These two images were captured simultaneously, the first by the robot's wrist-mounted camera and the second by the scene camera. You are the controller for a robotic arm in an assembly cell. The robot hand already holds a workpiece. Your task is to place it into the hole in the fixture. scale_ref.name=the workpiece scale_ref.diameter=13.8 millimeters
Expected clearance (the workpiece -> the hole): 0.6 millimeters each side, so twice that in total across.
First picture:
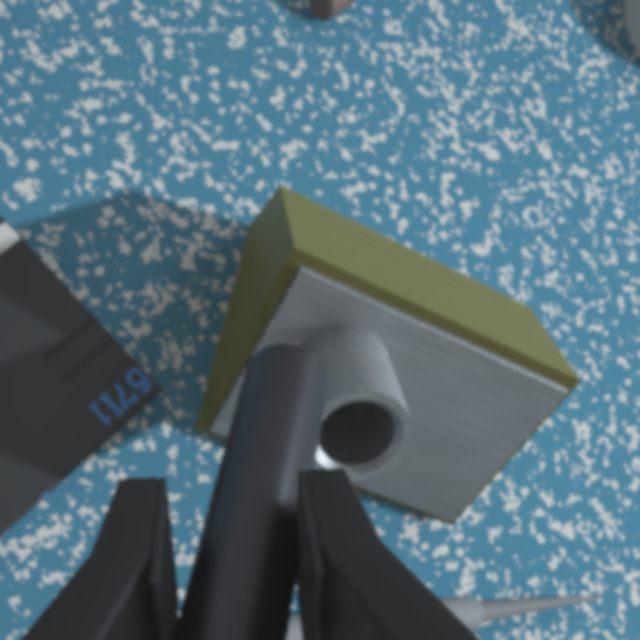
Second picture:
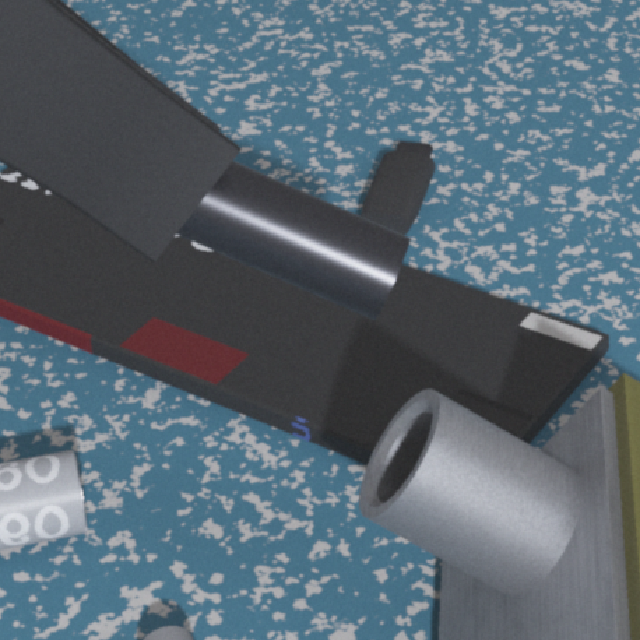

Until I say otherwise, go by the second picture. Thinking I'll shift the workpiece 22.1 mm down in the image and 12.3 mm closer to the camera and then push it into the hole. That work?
Not yet. Tilt the workpiece's tail end 6° up in the image and 13° closer to the camera, pivoting on its tip. Then make that move, and slide it straight in.
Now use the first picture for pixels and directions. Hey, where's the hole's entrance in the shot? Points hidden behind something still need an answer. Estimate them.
[357, 438]
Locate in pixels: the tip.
[286, 377]
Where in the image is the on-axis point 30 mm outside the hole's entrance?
[385, 546]
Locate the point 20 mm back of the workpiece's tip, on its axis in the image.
[267, 463]
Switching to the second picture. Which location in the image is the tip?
[392, 279]
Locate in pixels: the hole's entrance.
[398, 452]
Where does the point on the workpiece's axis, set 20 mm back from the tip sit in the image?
[273, 227]
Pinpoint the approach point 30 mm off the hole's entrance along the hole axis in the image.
[226, 356]
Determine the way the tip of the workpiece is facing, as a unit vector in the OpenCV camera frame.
[0.92, 0.40, 0.03]
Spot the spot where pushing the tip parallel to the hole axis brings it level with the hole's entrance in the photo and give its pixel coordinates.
[447, 311]
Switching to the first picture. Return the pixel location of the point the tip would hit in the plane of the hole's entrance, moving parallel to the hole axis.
[281, 346]
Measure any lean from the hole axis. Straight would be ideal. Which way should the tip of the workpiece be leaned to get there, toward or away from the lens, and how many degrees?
Away from the lens, 5°
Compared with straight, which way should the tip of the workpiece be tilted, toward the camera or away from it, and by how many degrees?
Away from the camera, 5°
